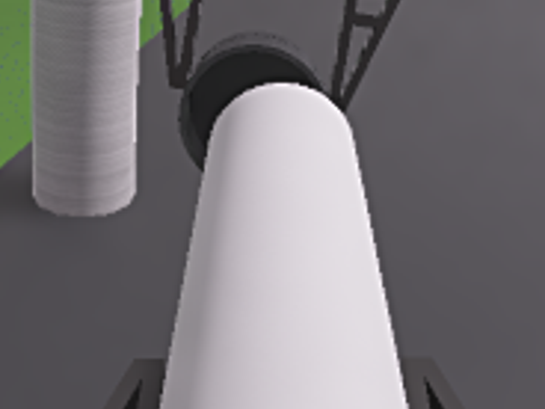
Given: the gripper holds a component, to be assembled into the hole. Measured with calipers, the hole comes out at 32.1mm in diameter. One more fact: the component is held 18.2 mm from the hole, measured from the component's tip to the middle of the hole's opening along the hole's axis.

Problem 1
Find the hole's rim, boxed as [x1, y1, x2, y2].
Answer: [184, 51, 322, 185]
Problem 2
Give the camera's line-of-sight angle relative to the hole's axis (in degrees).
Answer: 12.5
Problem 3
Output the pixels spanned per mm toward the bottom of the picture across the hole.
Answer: 4.2
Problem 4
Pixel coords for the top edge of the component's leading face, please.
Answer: [281, 83]
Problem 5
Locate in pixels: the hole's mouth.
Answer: [253, 119]
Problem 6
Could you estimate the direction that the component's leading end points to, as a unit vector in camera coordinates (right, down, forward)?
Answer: [-0.02, -0.33, 0.94]
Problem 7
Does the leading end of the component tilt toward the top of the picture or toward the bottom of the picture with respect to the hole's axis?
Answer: Up
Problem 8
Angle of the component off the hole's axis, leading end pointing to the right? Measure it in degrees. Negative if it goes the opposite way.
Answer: -0.2
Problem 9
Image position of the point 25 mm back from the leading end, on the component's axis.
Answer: [281, 196]
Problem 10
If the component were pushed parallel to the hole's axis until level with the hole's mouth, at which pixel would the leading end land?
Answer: [281, 133]
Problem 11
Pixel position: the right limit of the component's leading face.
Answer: [353, 152]
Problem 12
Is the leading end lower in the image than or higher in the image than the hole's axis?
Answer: Lower
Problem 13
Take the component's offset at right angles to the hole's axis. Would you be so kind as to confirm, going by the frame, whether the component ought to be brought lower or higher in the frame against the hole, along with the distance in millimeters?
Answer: Higher, 3.4 mm
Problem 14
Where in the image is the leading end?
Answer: [281, 153]
